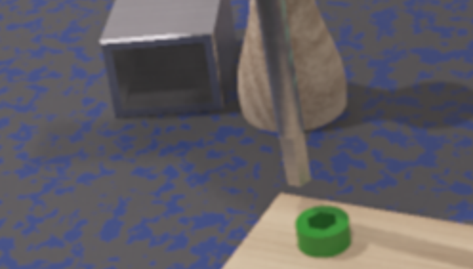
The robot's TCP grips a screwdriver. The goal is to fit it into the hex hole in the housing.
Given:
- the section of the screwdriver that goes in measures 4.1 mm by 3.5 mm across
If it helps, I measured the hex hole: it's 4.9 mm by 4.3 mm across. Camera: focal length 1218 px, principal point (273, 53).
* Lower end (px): (298, 178)
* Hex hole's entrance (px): (322, 220)
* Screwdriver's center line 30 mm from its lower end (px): (272, 20)
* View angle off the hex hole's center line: 55°
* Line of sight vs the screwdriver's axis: 48°
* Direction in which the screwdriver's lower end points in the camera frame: [0.13, 0.79, 0.59]
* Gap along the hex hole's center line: 5 mm
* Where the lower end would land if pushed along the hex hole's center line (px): (301, 204)
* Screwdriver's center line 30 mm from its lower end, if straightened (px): (277, 1)
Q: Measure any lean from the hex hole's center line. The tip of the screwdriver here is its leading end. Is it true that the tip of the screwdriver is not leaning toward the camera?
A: Yes
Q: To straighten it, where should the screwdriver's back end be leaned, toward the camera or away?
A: It should be leaned away from the camera.
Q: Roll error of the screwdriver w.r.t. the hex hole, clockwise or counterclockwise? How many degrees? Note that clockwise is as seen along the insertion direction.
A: Can't tell exactly from this view: probably between 15° clockwise and 14° counterclockwise. A closer look or another angle would help.
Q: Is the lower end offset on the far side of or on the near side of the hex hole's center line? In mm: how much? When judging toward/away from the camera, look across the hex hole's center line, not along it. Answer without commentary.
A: Far side, 5 mm
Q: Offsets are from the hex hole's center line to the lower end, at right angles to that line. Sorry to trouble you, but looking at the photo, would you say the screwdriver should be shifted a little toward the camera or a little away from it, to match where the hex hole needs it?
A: toward
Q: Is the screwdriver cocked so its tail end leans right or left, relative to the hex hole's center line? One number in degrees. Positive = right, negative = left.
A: -2
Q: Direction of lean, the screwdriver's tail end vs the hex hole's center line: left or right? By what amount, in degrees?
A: Left, 2°
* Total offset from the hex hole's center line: 6 mm
